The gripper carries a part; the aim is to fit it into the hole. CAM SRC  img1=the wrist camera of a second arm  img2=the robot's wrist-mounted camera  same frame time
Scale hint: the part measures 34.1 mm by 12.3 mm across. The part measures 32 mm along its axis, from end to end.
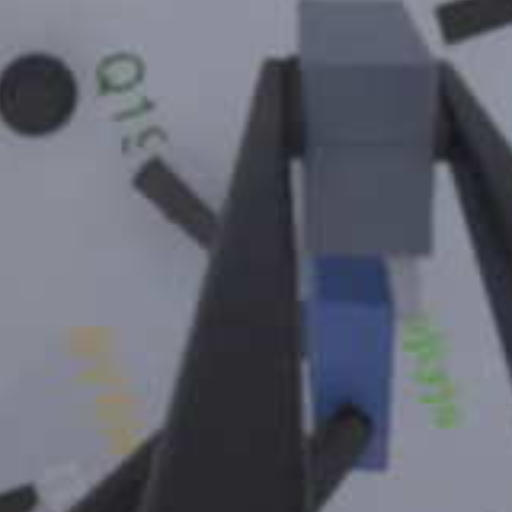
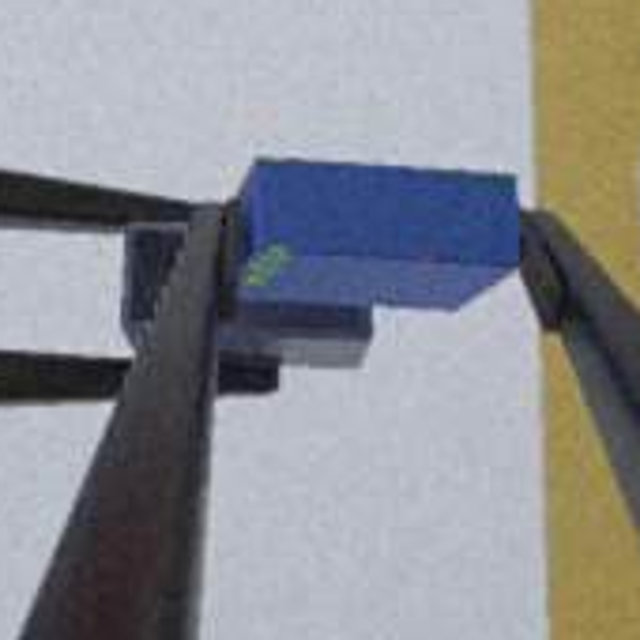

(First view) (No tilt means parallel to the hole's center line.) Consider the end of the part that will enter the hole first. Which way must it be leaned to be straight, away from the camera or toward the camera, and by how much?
Away from the camera, 8.4°

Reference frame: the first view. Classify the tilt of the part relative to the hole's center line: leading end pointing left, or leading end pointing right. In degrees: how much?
Right, 1.5°

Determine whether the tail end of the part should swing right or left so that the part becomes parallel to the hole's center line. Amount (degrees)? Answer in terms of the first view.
Right, 1.5°

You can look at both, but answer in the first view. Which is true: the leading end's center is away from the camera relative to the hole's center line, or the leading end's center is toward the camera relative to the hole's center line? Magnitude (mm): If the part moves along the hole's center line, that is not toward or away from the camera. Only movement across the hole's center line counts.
Away, 14 mm
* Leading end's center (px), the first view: [348, 239]
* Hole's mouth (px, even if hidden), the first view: [357, 199]
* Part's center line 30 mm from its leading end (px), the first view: [342, 388]
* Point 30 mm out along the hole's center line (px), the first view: [355, 380]
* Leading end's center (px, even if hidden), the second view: [338, 263]
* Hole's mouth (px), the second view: [246, 279]
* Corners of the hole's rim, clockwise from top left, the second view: [134, 229], [361, 236], [363, 330], [129, 321]
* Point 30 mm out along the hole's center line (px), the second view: [243, 230]
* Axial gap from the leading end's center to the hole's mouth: 13 mm
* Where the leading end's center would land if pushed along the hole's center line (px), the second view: [333, 282]
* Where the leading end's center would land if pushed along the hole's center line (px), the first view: [349, 166]
